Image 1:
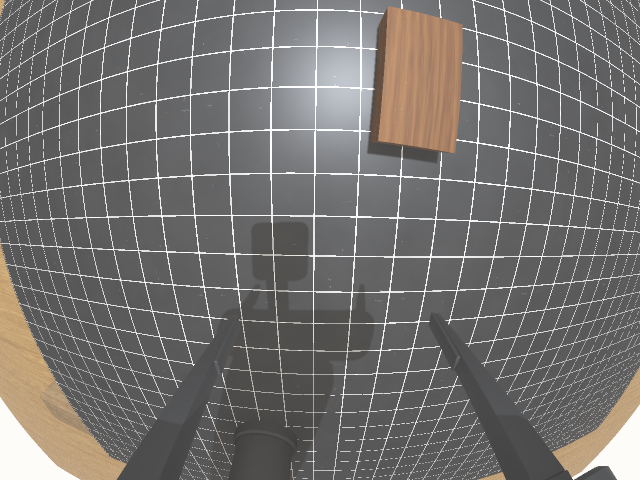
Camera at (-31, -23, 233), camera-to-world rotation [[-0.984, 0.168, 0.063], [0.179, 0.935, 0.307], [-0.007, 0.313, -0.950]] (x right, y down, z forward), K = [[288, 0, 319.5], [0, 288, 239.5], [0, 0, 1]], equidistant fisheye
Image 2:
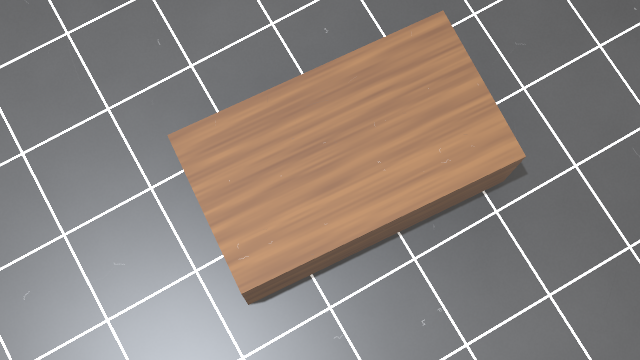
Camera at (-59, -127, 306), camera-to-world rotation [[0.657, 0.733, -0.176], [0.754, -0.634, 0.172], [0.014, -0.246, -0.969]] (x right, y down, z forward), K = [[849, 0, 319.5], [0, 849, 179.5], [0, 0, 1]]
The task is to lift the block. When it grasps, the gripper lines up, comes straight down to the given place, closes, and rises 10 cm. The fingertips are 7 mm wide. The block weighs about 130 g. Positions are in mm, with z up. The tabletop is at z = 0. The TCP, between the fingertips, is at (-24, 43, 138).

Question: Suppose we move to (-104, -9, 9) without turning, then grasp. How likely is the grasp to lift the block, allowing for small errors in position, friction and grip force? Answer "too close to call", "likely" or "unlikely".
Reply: unlikely

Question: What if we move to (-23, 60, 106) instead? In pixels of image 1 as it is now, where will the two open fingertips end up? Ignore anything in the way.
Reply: (261, 313) and (408, 311)

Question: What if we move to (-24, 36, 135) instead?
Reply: (236, 303) and (427, 301)
